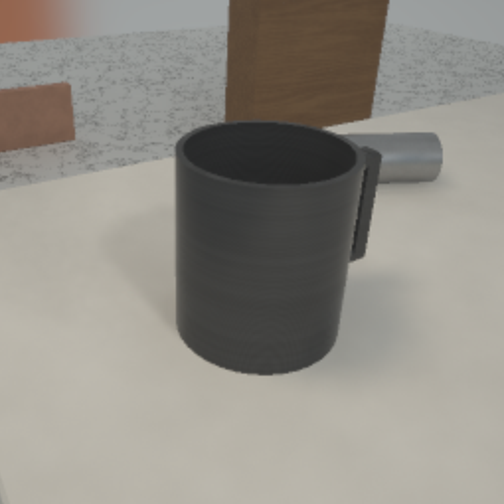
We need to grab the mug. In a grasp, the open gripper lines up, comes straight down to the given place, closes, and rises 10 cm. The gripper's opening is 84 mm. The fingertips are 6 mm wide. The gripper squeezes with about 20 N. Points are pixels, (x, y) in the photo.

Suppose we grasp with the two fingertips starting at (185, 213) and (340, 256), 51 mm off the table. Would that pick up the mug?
No
